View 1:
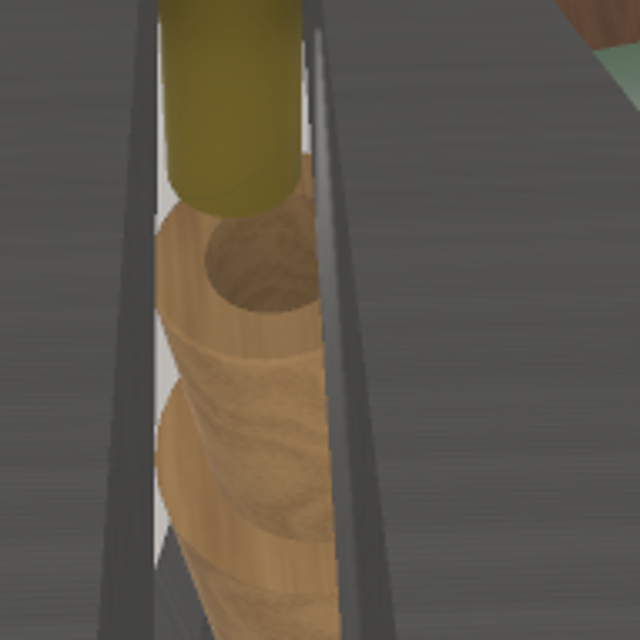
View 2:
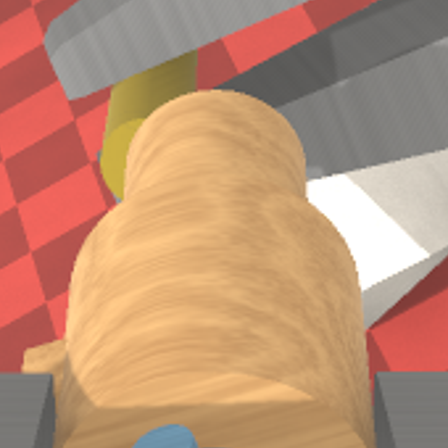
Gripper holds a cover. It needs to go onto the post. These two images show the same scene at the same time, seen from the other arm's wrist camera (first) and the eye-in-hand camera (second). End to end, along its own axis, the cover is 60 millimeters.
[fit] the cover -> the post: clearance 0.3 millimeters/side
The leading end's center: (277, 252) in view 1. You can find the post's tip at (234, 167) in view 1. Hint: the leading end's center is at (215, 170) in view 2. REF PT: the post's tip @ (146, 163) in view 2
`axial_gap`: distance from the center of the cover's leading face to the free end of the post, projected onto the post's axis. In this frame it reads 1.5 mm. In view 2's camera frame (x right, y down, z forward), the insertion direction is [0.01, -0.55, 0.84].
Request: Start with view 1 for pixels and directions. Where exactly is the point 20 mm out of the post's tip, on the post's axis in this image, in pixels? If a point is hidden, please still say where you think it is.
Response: (239, 364)
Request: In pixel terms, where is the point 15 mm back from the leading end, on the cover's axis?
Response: (314, 385)
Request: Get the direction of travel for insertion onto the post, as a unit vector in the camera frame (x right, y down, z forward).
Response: [-0.01, -0.72, -0.69]
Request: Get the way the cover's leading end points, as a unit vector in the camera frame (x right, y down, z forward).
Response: [-0.16, -0.66, -0.73]
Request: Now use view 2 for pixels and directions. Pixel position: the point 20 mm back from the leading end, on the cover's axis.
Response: (215, 293)
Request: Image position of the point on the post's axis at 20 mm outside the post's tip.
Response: (138, 248)
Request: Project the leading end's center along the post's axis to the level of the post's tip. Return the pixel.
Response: (215, 164)
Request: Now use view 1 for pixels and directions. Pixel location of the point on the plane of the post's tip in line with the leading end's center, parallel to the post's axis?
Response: (277, 235)
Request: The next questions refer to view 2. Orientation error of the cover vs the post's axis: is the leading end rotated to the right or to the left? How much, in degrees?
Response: 1° left
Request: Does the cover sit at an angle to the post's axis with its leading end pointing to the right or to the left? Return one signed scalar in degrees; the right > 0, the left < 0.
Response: -1
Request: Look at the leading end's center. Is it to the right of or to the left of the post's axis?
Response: Right
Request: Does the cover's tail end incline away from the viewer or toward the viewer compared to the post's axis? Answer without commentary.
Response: Away
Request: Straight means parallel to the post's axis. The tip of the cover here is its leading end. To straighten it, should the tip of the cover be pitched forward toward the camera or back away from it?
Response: The tip should be pitched back away from the camera.
